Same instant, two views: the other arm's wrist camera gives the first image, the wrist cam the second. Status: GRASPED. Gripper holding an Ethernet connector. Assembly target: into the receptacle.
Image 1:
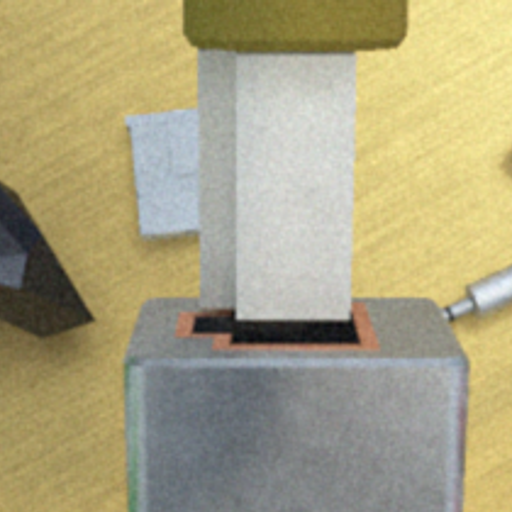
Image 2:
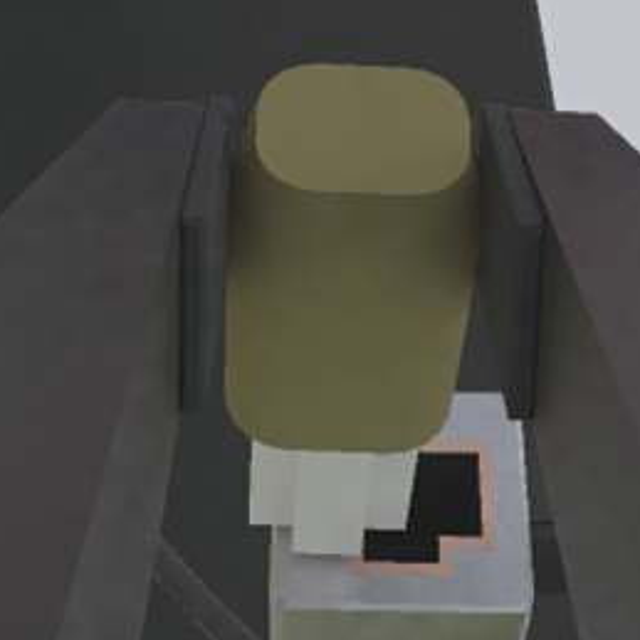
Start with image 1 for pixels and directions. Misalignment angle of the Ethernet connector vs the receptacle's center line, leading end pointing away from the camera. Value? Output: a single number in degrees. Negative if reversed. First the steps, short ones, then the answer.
Leading end at x=291, y=302
10 mm back along its center line: x=293, y=132
If it were straight, that would be at x=292, y=132
The difference has a component of 0.4 px towards the camera
At about 1.45 px/mm, that's 0.4 / 1.45 = 0.3 mm
Its back end leans asin(0.3 / 10) = 2° that way, so its leading end points away from the camera
Answer: +2

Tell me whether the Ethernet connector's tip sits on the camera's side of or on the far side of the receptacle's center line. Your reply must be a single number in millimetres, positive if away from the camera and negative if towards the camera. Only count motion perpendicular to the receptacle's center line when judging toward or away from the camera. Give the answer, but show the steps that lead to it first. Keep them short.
Image 1: leading end at x=291, y=302, receptacle at x=293, y=324
Image 2: leading end at x=327, y=489, receptacle at x=400, y=492
Let g be the gap along the axis, d the offset away from image 1's camera, and s the offset to the right in image 1
s ≈ -0.1 mm
In image 1 it looks 1.3 mm out along the axis: 0.98 g + 0.19 d = 1.3
In image 2 it looks -5.5 mm across the axis (right is positive): -1.0 d - 0.08 s = -5.5
Solving: g = 0.3 mm, d = 5.5 mm
Answer: +5.5
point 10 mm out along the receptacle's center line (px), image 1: x=294, y=146
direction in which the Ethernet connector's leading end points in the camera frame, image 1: [0.00, 0.92, 0.40]
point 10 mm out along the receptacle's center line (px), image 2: x=407, y=421
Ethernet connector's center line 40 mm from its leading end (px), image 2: x=361, y=143
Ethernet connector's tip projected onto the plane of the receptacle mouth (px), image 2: x=327, y=491
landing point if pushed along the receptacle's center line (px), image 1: x=291, y=307

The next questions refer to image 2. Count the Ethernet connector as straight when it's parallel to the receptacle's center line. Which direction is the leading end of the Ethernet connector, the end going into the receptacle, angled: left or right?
left

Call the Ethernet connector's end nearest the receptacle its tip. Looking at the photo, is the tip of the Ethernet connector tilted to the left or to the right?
To the left.

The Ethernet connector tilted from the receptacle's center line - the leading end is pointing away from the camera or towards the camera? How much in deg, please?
0°

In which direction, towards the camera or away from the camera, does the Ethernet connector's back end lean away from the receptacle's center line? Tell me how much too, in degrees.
0°
